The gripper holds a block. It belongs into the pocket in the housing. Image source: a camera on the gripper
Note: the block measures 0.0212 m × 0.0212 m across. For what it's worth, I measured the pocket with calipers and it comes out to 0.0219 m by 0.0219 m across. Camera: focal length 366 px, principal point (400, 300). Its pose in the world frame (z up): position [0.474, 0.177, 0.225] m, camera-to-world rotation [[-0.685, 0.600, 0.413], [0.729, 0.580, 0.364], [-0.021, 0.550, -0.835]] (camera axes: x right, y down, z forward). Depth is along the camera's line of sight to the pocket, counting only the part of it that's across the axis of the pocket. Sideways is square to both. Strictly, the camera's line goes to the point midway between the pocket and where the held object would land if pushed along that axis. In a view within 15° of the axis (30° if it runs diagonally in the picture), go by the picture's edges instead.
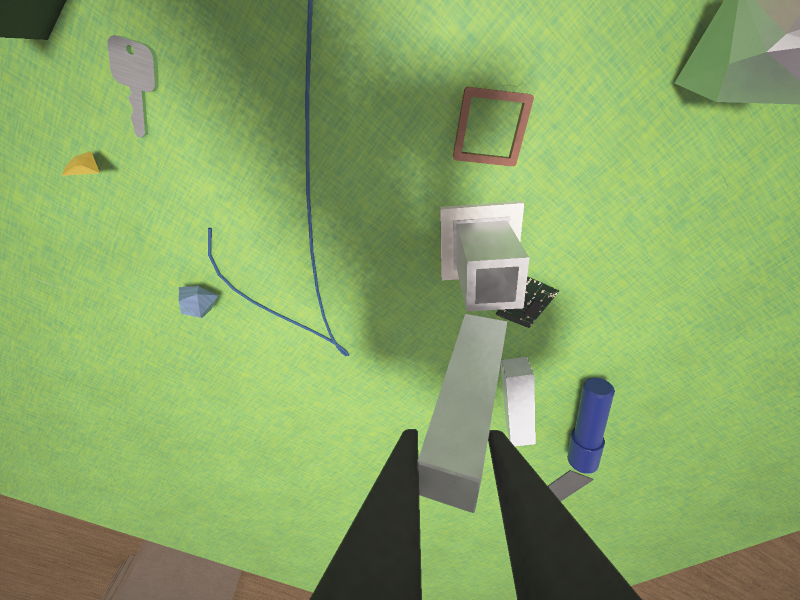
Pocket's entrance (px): (496, 285)
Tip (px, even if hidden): (483, 332)
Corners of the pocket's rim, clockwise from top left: (476, 269), (519, 266), (515, 301), (475, 303)
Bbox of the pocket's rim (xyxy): [475, 266, 519, 303]
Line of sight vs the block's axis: 39°
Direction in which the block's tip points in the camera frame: [0.32, -0.54, 0.78]
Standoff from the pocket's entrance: 15.5 mm
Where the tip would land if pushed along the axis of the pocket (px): (479, 315)
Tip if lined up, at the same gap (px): (502, 301)
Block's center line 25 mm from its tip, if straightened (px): (492, 366)
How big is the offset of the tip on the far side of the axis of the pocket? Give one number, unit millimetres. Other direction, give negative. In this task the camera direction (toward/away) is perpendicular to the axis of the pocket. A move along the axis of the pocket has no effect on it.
15.7
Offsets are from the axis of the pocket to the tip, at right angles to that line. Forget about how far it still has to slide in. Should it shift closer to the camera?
Yes
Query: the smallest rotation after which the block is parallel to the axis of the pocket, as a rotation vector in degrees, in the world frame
[-12, -13, 0]
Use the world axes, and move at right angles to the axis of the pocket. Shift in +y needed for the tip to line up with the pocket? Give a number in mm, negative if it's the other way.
-8.5
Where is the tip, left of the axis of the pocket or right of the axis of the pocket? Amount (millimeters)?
13.7 mm left
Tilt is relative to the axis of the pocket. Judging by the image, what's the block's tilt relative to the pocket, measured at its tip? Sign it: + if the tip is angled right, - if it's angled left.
17°
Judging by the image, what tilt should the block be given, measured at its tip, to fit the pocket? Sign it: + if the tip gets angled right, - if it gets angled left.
-17°
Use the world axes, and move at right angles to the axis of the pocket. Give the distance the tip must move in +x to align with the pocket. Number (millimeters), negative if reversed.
-19.0
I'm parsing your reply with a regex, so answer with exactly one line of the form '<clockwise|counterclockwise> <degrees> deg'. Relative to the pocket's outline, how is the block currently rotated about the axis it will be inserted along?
clockwise 4 deg
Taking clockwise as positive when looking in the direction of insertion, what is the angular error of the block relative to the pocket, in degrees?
4°
